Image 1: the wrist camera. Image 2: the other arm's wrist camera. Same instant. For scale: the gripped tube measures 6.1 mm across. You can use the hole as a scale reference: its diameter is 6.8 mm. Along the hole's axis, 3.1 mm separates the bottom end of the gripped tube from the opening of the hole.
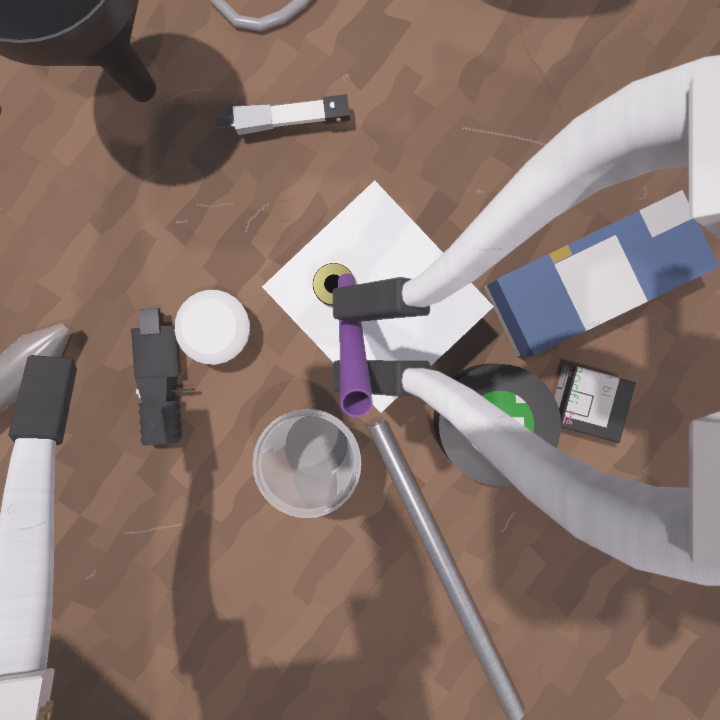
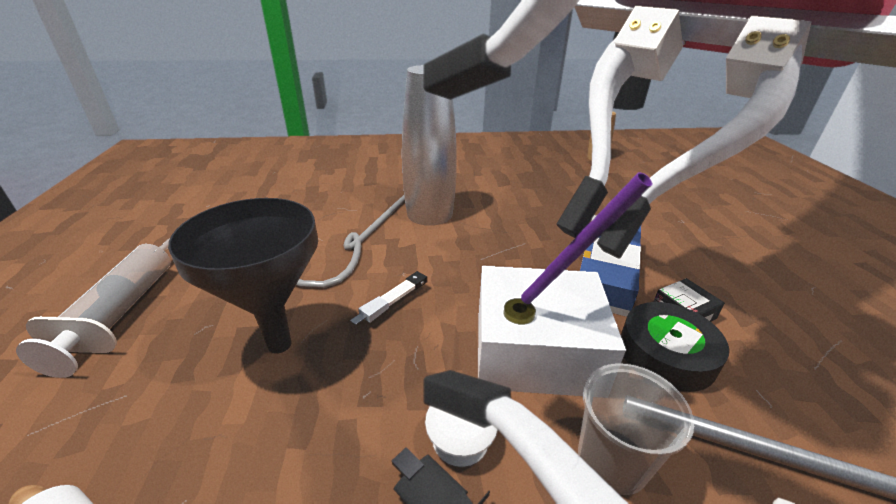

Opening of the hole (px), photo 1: (333, 283)
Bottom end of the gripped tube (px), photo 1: (346, 282)
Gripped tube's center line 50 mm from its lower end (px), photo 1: (351, 341)
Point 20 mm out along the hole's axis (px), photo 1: (329, 273)
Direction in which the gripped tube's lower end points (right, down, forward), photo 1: [-0.05, -0.44, 0.90]
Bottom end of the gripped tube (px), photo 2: (526, 298)
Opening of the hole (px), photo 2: (519, 307)
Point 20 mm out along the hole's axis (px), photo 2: (525, 273)
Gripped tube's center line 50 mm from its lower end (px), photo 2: (591, 233)
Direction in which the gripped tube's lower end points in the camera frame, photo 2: [-0.35, 0.57, 0.74]
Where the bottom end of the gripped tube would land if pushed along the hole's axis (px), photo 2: (525, 303)
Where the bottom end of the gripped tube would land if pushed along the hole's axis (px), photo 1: (347, 283)

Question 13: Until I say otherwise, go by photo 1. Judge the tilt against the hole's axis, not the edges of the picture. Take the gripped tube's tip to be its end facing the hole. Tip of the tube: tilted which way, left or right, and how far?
3° to the left

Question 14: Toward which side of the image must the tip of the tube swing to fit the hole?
Right

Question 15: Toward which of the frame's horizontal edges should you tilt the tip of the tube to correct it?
Toward the bottom edge

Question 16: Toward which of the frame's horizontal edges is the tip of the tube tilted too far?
Toward the top edge
